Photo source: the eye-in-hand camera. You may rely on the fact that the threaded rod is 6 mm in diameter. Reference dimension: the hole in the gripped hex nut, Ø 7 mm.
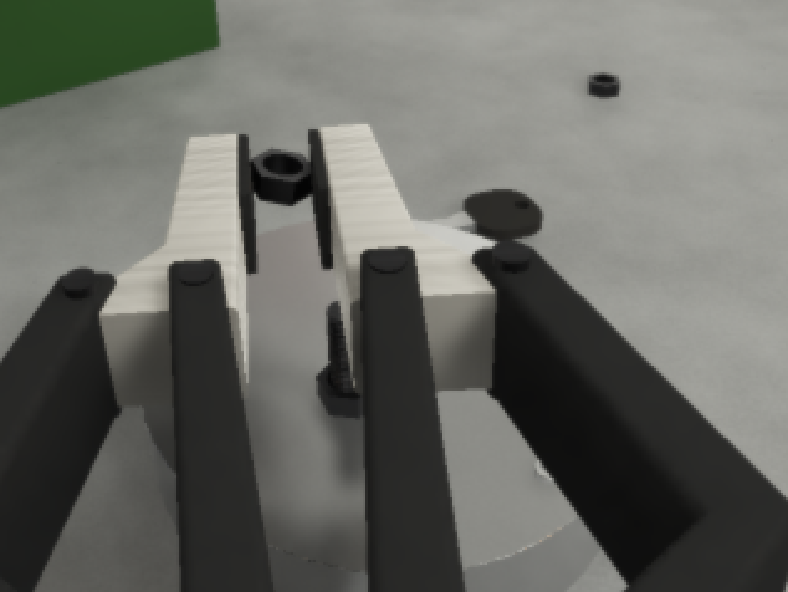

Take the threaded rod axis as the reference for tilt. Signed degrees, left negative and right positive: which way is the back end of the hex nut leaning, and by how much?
+10°
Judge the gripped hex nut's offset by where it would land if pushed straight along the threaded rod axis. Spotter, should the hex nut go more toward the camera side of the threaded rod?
Yes
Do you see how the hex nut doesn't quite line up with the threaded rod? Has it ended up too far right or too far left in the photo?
It's ended up too far left.
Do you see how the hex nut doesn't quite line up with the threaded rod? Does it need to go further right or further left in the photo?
It needs to go further right.
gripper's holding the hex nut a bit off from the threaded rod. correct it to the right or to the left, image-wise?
to the right
